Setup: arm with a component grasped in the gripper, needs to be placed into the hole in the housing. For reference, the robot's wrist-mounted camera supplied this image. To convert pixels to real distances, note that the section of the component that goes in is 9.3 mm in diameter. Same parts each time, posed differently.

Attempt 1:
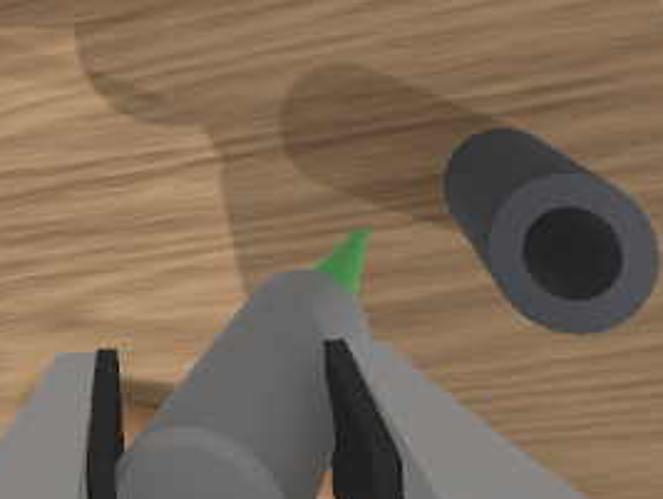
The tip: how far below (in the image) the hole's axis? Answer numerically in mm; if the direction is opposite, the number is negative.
-3.1
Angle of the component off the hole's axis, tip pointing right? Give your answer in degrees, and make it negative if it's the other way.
9
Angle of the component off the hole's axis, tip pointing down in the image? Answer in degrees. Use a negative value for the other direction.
-1
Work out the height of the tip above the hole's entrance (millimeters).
6.2 mm

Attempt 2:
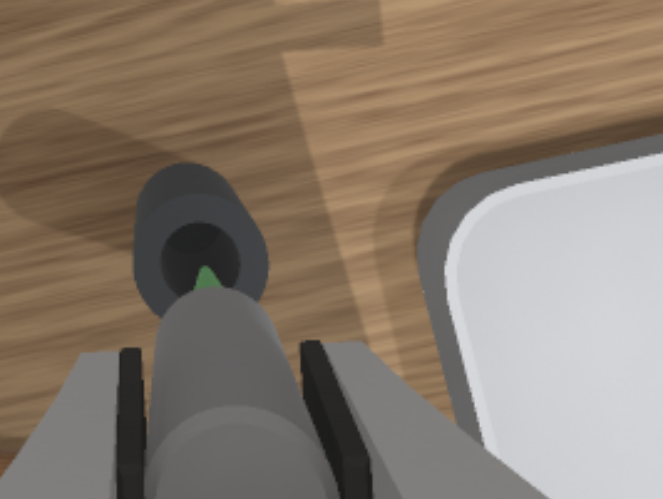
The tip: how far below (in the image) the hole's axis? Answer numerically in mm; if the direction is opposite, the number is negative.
-2.9
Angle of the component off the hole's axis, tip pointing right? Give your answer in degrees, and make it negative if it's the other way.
2
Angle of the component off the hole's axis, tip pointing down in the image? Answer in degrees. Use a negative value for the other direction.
1
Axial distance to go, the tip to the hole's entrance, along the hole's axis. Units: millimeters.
Can't tell exactly when looking along the axis: roughly 13 to 36 mm. A look from the side would settle it.

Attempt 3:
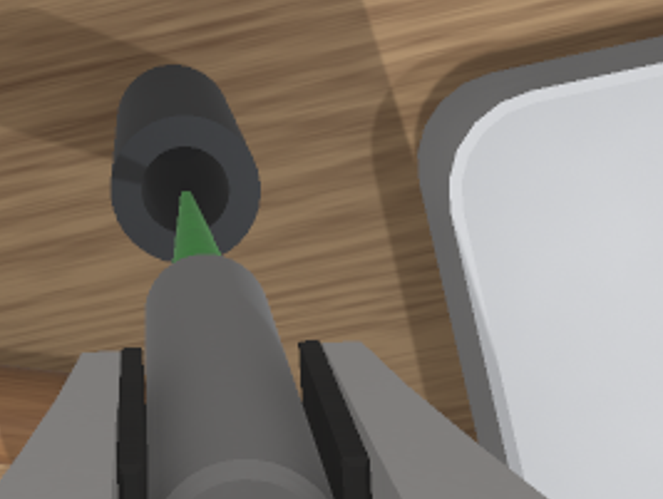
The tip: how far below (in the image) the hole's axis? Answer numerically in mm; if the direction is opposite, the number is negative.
0.0
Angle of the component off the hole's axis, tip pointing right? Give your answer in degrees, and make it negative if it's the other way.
0
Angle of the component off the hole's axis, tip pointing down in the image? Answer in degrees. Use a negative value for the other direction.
0
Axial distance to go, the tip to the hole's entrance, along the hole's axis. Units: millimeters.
Can't tell exactly when looking along the axis: roughly 0 to 14 mm. A look from the side would settle it.
